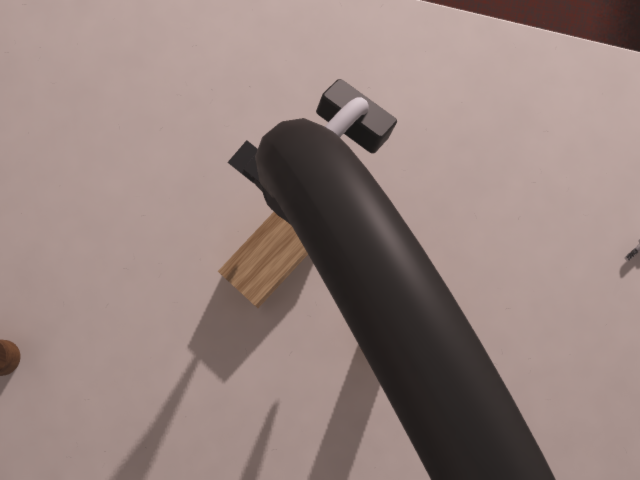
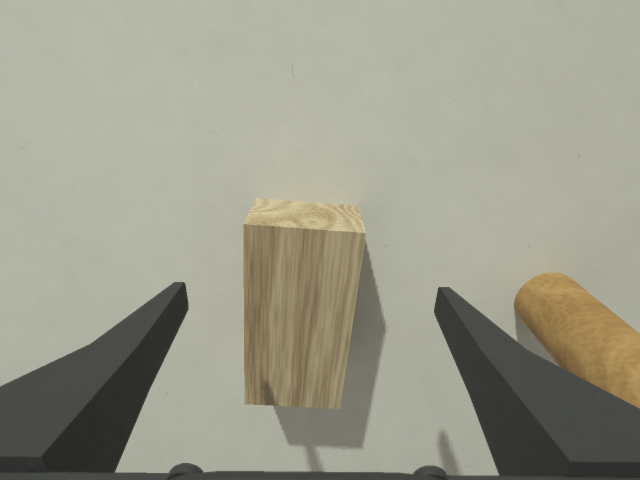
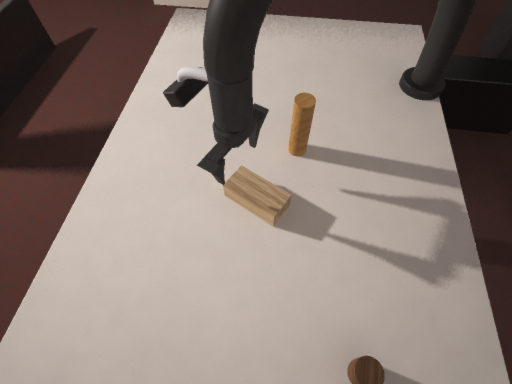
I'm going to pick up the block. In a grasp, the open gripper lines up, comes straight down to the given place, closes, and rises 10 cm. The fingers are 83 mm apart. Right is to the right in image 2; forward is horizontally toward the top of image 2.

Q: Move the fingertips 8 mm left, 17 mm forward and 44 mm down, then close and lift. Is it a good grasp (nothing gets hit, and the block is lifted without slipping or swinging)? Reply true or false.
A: false

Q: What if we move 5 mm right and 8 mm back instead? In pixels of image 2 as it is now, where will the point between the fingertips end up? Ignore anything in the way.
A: (328, 316)

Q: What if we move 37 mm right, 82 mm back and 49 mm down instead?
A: (382, 372)

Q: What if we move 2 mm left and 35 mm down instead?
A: (308, 250)

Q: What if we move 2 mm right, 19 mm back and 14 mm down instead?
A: (317, 317)
